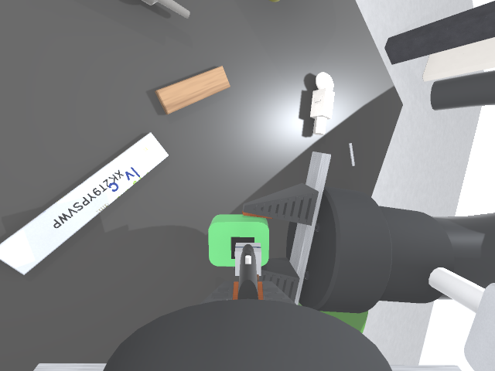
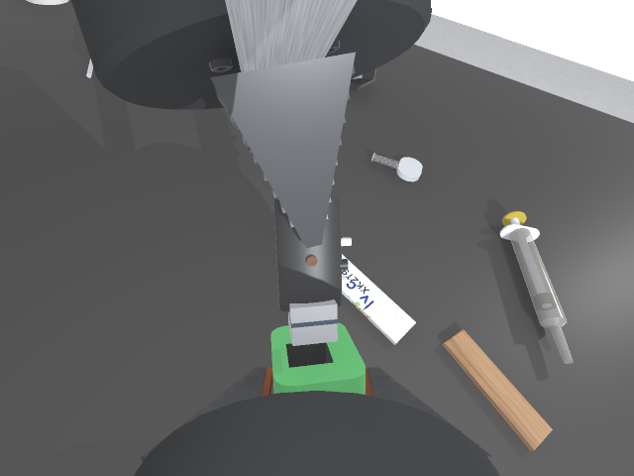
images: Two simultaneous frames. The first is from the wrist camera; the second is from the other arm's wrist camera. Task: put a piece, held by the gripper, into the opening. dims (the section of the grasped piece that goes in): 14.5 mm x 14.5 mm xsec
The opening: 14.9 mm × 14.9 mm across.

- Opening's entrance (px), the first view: (242, 248)
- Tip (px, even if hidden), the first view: (248, 253)
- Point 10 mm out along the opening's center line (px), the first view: (242, 255)
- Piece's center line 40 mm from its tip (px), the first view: (248, 294)
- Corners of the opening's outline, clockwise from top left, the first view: (230, 237), (254, 237), (254, 258), (231, 258)
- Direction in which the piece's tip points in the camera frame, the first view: [0.00, -0.19, 0.98]
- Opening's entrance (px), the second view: (308, 352)
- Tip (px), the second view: (311, 333)
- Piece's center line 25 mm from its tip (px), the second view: (309, 261)
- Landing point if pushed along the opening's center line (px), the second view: (312, 357)
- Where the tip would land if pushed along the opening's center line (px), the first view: (248, 246)
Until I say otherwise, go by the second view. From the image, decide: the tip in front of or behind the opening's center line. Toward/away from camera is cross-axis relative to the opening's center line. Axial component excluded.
In front
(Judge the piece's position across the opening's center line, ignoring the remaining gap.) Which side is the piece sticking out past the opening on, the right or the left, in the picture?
right
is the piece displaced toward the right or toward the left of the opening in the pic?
toward the right
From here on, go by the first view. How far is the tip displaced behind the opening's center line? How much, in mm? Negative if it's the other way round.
-1.0
